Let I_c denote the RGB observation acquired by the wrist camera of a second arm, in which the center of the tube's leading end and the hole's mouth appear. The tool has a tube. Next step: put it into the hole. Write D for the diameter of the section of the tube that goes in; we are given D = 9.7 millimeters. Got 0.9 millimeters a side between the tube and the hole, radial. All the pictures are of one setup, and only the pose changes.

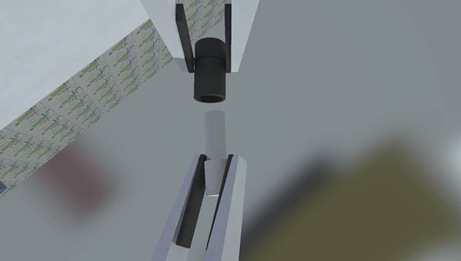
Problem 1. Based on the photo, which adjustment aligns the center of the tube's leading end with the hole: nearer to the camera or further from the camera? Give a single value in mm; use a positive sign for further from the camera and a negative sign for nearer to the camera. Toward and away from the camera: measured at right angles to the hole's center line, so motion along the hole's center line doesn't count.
-0.1

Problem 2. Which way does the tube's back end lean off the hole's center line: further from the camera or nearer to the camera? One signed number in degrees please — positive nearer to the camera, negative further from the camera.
3
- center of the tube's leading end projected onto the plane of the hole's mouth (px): [214, 99]

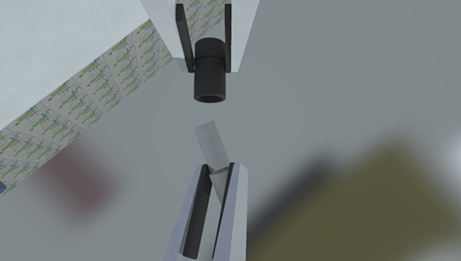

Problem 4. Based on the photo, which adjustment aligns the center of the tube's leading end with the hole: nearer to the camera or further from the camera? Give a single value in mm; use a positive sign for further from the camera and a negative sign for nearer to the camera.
3.5

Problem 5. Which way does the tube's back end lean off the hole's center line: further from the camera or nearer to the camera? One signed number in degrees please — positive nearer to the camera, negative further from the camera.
-12
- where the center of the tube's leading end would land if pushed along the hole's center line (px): [204, 96]

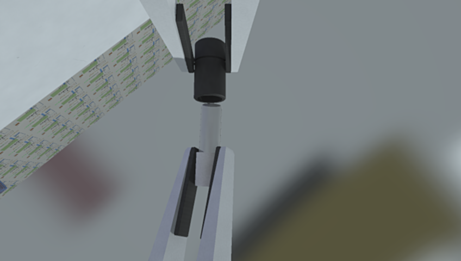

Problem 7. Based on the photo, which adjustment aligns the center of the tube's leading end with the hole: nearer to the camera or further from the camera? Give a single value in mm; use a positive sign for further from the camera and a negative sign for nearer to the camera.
-1.8

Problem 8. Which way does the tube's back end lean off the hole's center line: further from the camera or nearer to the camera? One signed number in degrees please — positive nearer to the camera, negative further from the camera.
-6
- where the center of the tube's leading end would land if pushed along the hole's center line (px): [211, 100]
